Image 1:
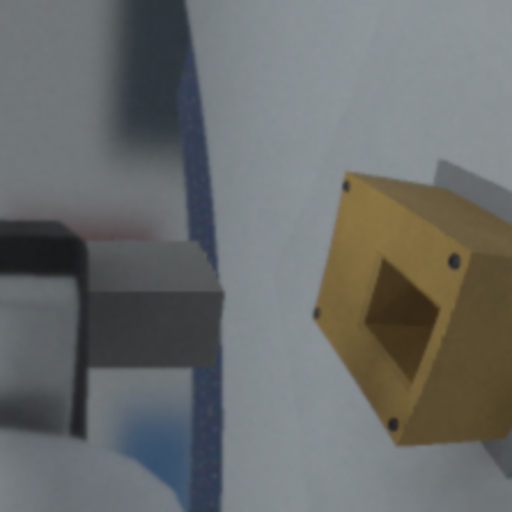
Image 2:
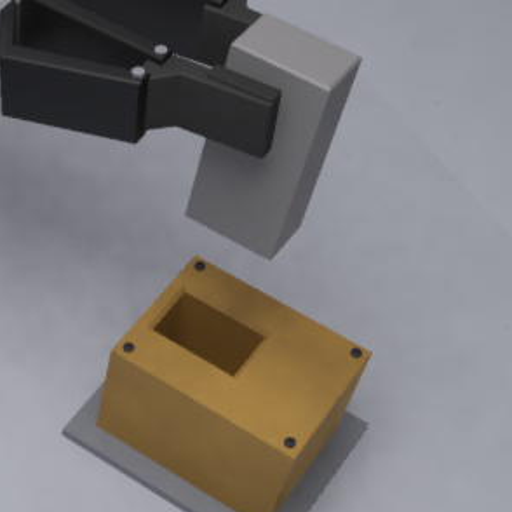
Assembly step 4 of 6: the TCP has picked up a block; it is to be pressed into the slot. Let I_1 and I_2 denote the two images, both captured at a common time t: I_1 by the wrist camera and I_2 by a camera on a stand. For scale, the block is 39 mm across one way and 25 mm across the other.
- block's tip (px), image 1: (207, 299)
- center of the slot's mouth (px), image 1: (394, 317)
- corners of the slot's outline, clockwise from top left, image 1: (378, 256), (436, 309), (407, 384), (359, 323)
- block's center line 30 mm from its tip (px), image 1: (114, 300)
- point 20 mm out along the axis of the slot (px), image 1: (347, 314)
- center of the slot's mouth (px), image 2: (209, 330)
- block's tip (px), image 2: (241, 222)
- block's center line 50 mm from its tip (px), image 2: (273, 123)
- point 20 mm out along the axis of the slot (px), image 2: (218, 301)
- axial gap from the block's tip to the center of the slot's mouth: 71 mm
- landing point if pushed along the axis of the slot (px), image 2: (208, 333)
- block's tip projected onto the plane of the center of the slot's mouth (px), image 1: (394, 311)
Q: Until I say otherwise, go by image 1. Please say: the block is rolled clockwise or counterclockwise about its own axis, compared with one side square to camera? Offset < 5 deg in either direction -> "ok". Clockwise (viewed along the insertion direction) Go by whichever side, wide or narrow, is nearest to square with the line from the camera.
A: clockwise
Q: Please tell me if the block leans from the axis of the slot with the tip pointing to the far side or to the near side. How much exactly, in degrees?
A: near side, 1.3 deg
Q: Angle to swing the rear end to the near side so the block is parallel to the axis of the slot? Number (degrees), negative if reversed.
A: +1.3
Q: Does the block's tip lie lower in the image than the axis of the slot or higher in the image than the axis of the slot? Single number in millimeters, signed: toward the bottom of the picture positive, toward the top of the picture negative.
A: -2
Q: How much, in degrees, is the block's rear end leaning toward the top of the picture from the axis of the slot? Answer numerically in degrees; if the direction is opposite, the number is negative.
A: -3.5
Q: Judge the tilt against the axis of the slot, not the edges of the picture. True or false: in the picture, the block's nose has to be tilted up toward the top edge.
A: False
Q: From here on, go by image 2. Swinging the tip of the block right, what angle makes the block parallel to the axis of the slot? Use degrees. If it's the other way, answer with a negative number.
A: +0.8
